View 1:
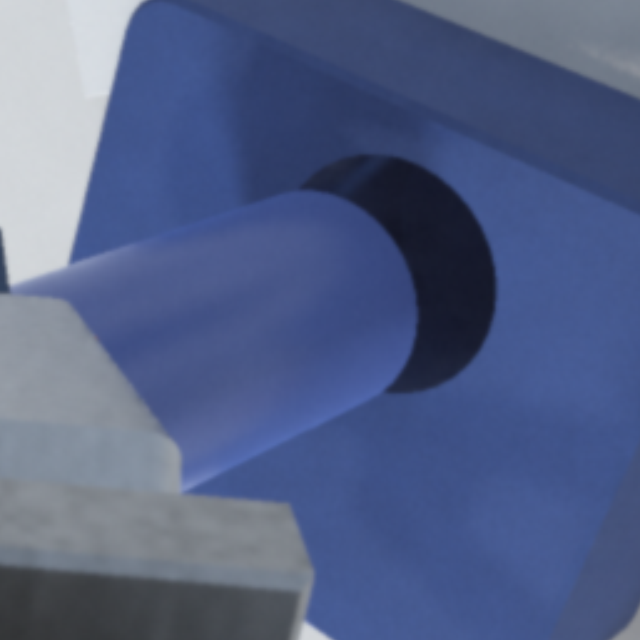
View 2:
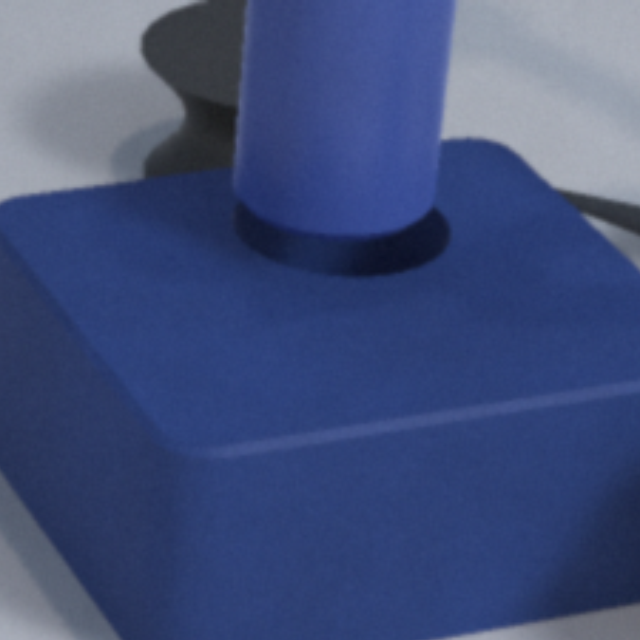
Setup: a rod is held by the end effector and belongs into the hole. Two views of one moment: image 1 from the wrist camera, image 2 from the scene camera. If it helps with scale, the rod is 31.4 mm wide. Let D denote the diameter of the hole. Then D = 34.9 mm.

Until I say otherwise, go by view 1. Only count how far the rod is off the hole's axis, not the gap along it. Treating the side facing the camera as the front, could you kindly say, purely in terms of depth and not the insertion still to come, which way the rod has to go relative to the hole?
Toward the front
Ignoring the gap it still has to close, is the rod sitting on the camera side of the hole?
No
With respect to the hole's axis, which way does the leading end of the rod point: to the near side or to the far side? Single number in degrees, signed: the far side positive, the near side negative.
0.0
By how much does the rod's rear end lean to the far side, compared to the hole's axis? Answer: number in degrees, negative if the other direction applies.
0.0
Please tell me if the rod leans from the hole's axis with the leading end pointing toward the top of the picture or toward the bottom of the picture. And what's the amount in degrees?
0.0°
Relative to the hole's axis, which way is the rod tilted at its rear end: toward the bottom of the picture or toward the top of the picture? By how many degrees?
0.0°
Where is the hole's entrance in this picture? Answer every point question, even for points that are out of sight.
[380, 275]
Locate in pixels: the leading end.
[323, 296]
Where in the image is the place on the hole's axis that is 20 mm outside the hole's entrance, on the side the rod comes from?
[300, 308]
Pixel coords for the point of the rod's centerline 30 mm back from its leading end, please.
[195, 349]
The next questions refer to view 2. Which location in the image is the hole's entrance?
[341, 225]
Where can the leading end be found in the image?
[332, 200]
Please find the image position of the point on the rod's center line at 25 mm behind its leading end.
[347, 47]
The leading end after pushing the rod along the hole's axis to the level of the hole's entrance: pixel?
[328, 239]
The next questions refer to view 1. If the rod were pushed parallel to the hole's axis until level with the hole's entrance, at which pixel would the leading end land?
[348, 285]
